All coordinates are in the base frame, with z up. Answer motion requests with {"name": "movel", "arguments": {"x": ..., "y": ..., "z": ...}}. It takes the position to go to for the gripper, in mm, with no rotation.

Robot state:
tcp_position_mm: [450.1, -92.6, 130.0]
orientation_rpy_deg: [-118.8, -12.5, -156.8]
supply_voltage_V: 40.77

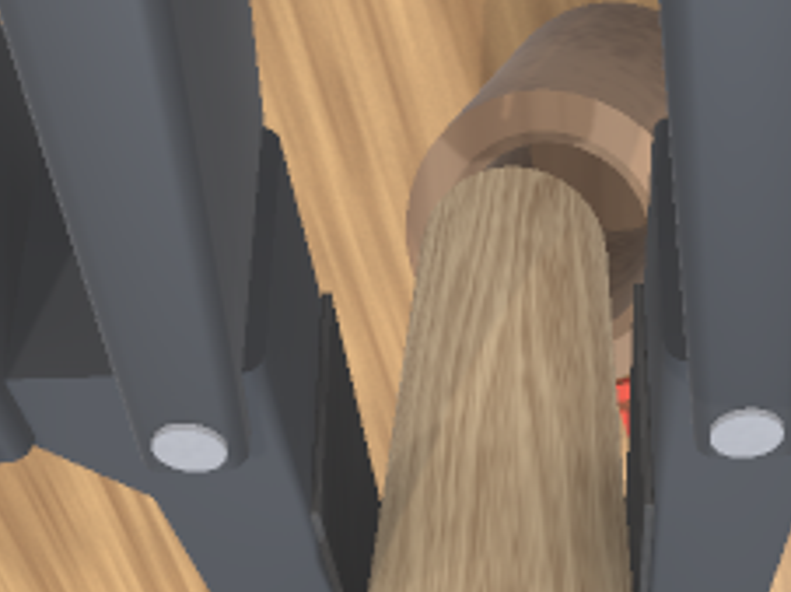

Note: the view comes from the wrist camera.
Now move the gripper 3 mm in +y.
{"name": "movel", "arguments": {"x": 450.1, "y": -89.6, "z": 130.0}}

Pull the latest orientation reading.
[-118.8, -12.5, -156.8]
